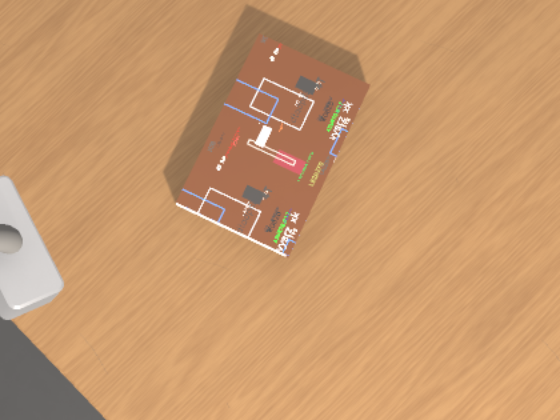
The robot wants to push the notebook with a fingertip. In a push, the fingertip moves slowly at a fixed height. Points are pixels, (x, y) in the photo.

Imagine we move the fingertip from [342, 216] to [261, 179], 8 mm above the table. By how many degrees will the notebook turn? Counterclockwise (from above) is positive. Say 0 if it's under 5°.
-25
